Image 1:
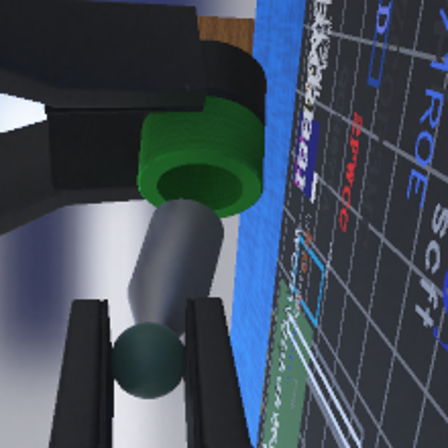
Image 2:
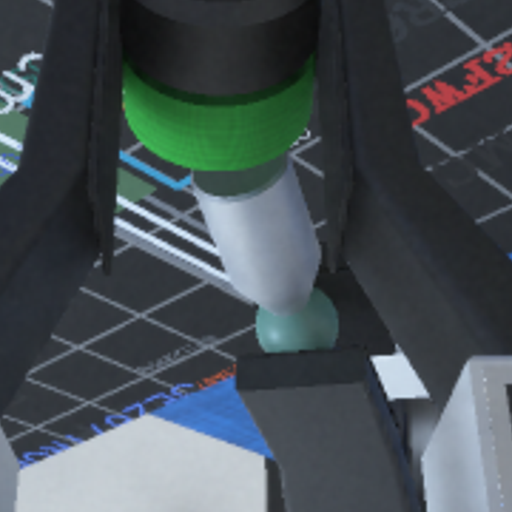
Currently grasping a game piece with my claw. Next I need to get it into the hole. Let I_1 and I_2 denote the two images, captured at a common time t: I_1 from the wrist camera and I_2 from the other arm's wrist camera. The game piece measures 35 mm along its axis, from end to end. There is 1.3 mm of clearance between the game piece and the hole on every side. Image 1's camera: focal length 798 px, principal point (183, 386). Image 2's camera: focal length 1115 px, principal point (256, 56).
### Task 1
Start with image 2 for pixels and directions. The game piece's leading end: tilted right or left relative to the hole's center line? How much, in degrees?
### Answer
left, 17 degrees
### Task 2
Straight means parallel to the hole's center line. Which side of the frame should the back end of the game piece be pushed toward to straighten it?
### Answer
Left
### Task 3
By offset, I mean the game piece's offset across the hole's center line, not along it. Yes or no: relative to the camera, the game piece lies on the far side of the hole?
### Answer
No
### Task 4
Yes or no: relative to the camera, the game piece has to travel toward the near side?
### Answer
No
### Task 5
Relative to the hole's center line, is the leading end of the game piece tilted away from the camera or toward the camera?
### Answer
away
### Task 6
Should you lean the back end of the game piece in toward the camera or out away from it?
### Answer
away
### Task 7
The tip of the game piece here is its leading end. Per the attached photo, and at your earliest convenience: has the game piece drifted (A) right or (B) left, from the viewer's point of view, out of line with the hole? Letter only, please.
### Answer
A
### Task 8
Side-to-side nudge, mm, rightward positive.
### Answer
-2.7 mm
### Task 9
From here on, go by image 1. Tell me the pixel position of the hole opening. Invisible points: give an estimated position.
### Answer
(200, 188)
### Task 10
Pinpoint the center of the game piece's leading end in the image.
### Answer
(188, 226)
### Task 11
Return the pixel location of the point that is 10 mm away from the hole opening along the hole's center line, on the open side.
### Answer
(197, 239)
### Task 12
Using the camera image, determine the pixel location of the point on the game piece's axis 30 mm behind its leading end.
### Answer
(147, 363)
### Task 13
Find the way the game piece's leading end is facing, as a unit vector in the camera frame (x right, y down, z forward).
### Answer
[0.20, -0.79, 0.58]
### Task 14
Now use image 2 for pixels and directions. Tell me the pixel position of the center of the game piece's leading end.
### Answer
(238, 164)
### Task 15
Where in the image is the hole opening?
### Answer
(218, 101)
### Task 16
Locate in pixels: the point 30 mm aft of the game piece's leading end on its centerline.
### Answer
(297, 326)
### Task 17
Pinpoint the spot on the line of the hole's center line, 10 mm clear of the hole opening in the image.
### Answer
(217, 156)
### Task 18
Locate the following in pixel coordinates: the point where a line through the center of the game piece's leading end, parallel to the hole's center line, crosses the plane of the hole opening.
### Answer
(240, 113)
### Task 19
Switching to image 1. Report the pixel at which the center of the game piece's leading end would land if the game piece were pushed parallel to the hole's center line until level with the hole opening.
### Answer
(191, 179)
